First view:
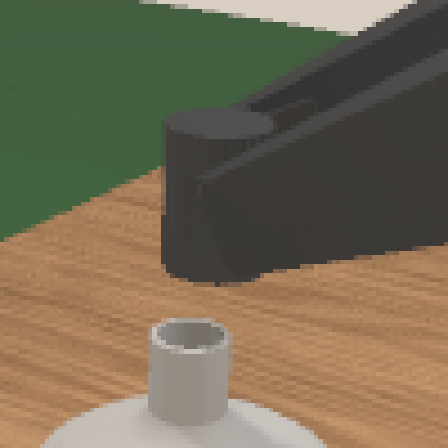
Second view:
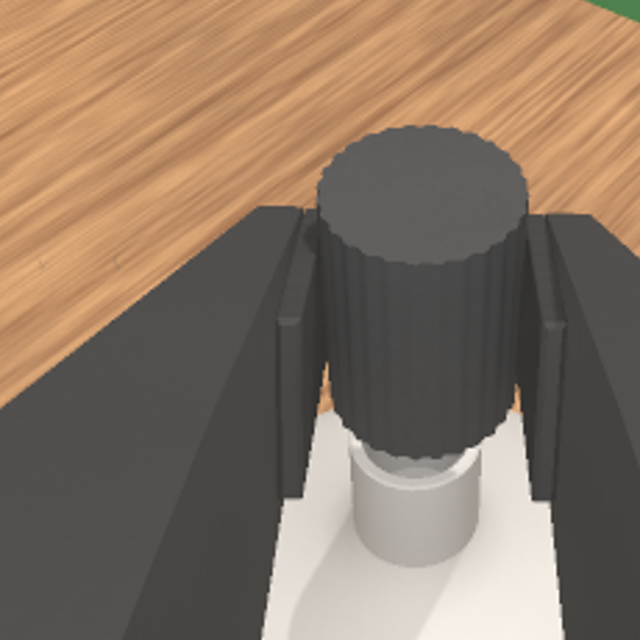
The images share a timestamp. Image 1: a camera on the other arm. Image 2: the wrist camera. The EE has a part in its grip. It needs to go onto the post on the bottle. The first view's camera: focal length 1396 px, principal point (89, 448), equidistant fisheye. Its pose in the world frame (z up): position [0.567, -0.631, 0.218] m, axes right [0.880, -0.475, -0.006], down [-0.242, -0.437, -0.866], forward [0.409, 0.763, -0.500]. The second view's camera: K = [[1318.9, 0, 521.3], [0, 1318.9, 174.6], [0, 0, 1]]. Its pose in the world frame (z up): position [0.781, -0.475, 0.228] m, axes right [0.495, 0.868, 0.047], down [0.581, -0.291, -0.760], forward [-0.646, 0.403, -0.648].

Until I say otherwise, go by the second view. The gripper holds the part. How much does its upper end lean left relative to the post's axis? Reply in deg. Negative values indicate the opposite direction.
0.0
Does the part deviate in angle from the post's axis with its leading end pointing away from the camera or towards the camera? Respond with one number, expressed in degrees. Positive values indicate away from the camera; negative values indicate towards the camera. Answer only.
0.0
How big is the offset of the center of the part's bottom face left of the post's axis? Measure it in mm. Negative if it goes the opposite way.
-0.9
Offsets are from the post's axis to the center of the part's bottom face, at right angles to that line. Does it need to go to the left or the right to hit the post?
left
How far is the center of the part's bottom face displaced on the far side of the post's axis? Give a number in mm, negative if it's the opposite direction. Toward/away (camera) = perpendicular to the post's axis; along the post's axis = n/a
-4.3
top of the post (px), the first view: (190, 334)
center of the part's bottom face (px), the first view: (215, 264)
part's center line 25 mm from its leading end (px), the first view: (219, 134)
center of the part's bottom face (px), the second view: (423, 384)
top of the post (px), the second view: (415, 433)
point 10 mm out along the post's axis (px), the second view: (415, 375)
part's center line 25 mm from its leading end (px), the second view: (423, 208)
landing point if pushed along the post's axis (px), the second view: (423, 463)
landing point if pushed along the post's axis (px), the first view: (212, 331)
